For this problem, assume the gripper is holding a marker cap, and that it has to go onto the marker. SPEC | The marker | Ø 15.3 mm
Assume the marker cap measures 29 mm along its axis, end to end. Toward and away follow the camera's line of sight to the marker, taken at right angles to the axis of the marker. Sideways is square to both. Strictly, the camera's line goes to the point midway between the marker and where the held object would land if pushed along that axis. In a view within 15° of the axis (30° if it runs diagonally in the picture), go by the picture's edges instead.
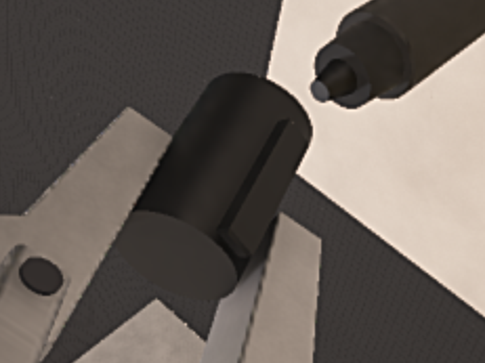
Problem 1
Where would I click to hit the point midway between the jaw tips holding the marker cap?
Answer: (201, 206)

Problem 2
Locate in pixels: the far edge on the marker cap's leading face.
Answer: (228, 137)

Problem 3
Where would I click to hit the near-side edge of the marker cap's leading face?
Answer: (291, 92)

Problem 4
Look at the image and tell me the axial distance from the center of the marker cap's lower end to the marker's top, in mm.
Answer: 20 mm

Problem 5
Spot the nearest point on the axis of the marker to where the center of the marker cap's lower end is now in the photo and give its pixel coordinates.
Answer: (245, 141)

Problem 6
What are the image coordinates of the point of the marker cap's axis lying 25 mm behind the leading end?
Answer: (187, 235)

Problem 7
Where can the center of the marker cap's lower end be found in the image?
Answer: (258, 115)

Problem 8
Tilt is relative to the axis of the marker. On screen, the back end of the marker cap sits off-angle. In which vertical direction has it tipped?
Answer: Down

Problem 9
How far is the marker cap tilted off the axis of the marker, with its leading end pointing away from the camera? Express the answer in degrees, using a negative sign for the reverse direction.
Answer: 3.6

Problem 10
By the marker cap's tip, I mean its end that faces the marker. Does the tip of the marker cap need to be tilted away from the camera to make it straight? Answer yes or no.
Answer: no

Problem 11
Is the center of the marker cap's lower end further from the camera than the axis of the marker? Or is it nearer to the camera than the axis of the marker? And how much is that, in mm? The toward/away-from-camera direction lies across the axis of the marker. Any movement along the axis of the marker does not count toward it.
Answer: nearer, 7 mm

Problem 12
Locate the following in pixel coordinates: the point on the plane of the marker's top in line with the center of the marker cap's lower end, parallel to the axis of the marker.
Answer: (333, 66)

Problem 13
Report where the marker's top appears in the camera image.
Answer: (319, 91)
